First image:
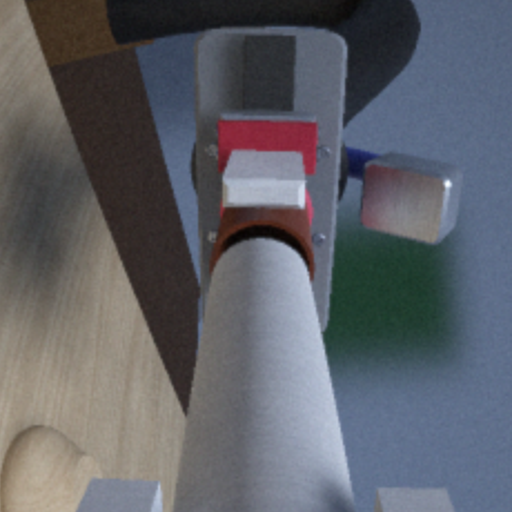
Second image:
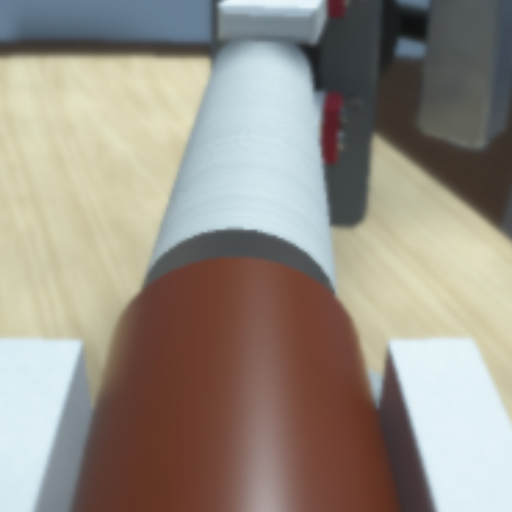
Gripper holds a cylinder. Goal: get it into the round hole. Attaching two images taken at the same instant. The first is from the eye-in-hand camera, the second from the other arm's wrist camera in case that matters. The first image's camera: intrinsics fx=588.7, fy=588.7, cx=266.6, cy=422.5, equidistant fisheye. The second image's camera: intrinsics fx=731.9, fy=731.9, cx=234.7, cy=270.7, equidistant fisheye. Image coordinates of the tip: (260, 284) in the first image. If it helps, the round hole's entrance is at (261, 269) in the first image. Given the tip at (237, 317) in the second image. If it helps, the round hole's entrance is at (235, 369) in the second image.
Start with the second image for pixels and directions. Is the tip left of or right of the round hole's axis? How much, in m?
Right, 0.0003 m
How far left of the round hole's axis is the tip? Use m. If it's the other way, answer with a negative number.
-0.0003
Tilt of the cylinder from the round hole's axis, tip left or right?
Left
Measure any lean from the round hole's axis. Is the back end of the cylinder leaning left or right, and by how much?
Right, 3°
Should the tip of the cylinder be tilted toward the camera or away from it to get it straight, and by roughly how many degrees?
Toward the camera, 2°
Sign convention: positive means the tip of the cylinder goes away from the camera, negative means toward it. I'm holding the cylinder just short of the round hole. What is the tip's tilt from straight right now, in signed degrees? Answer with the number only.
2
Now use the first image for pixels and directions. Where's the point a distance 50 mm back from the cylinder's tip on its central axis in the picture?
(262, 394)
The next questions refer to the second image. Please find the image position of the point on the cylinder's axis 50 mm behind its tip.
(253, 158)
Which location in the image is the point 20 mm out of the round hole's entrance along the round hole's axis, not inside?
(235, 278)
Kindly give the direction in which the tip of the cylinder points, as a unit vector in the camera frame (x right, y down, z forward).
[-0.06, 0.52, -0.85]
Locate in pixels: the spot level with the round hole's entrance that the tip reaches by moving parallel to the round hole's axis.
(238, 370)
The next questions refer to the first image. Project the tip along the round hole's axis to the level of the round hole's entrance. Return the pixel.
(261, 267)
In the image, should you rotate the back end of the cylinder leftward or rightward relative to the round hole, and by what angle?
Leftward, 2°
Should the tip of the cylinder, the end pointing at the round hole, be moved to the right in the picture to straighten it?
Yes
